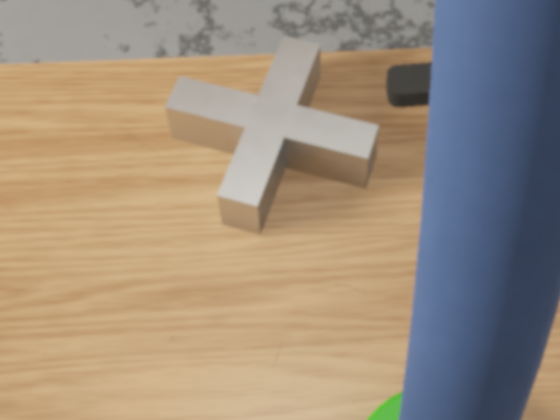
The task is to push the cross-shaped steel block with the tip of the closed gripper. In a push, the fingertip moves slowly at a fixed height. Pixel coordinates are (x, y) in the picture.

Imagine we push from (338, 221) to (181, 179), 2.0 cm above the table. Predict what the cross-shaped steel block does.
It slides, and turns clockwise by about 40° (seen from above).
